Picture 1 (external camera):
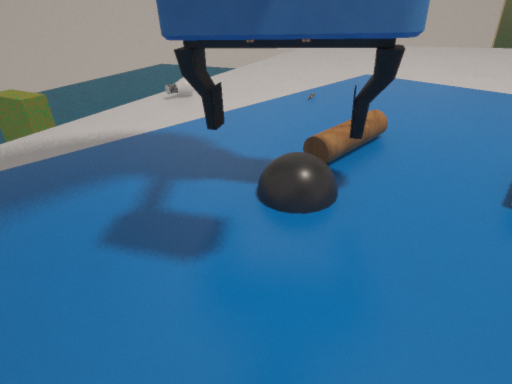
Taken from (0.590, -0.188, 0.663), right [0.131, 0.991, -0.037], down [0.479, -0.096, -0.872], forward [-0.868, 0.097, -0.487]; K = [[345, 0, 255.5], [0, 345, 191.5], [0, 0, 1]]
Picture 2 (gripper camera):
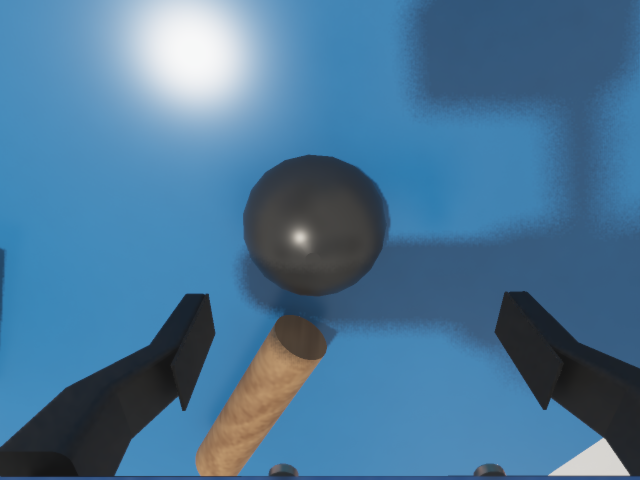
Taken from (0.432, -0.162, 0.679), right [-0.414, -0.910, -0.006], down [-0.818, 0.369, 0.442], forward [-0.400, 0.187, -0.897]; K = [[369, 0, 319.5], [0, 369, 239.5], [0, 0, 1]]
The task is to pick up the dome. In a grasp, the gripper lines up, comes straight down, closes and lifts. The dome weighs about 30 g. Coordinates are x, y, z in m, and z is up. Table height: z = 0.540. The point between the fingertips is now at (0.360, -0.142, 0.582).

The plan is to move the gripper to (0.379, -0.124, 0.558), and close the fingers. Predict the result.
It slips out of the fingers as they lift.

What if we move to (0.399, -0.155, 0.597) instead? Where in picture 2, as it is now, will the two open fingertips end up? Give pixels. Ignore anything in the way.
(155, 214) and (546, 210)

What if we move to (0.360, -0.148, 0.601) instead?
(212, 350) and (550, 348)
